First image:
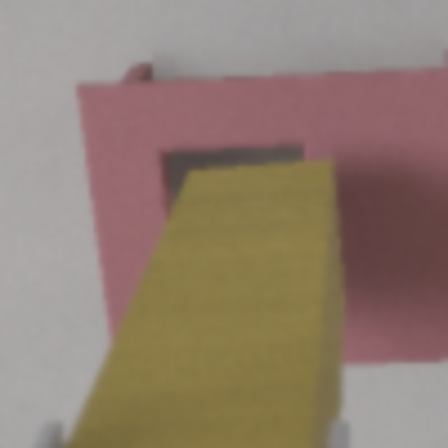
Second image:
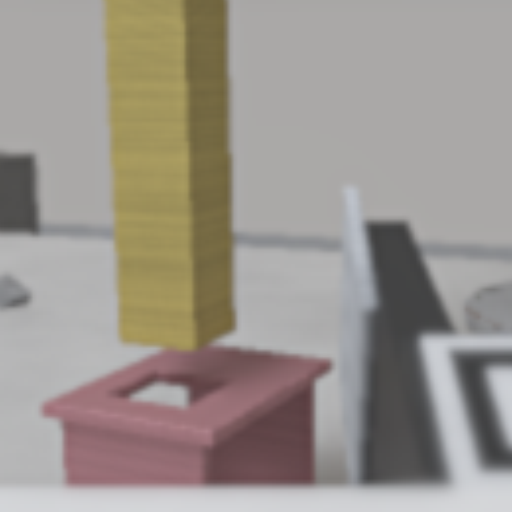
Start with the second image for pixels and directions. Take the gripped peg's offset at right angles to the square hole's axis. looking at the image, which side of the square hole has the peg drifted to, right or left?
right

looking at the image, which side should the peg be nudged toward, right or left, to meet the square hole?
left

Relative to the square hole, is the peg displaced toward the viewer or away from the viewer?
Away from the viewer

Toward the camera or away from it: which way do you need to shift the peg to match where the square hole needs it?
Toward
